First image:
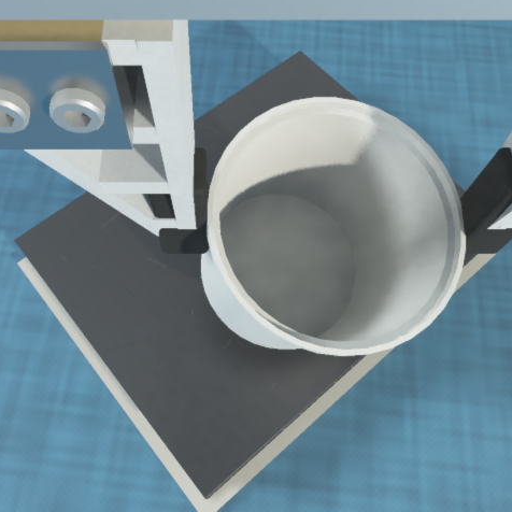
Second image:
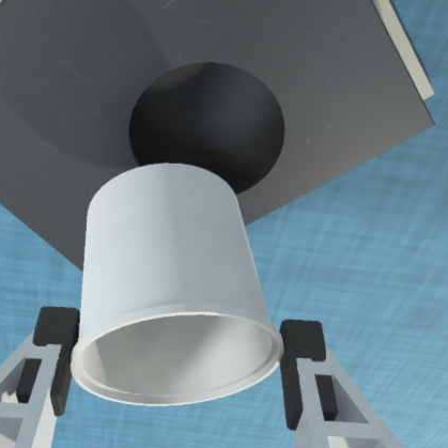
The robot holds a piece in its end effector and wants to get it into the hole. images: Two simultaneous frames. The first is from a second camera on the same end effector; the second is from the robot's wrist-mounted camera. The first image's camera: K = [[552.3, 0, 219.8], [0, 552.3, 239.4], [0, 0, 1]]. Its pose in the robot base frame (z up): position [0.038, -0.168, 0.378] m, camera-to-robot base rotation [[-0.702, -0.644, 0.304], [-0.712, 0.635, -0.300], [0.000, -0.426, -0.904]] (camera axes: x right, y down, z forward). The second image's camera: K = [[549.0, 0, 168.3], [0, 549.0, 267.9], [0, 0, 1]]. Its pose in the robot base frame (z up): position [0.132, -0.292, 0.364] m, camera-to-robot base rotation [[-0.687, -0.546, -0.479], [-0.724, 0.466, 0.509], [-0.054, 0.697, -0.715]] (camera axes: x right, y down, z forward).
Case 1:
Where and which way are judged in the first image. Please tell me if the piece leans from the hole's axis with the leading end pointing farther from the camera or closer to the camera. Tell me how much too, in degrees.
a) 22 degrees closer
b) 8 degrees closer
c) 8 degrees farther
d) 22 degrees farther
c
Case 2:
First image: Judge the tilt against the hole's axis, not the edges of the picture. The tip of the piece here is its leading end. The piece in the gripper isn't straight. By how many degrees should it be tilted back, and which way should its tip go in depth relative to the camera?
8°, tip toward the camera
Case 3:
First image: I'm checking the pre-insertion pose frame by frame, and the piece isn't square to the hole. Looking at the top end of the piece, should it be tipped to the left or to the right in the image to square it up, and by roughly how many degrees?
To the left, about 11°
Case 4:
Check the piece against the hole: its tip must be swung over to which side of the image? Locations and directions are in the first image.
Right
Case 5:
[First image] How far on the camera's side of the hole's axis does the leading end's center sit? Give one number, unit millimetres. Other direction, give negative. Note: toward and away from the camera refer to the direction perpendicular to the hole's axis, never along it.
17.4
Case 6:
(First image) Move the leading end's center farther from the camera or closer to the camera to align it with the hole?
Farther
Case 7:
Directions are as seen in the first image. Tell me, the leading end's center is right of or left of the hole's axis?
Left
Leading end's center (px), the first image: (280,267)
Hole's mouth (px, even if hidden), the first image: (307,247)
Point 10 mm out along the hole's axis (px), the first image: (312,232)
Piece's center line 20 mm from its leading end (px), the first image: (301,250)
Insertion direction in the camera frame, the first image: [0.00, 0.43, 0.90]
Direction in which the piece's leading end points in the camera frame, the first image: [-0.14, 0.25, 0.96]
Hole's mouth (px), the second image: (206,138)
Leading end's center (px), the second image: (163,218)
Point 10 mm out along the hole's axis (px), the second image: (205,157)
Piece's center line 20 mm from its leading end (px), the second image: (169,276)
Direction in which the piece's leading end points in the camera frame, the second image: [-0.08, -0.82, 0.57]
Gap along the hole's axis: 19.2 mm
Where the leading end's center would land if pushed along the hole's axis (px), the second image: (167,178)
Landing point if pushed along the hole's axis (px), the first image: (274,292)
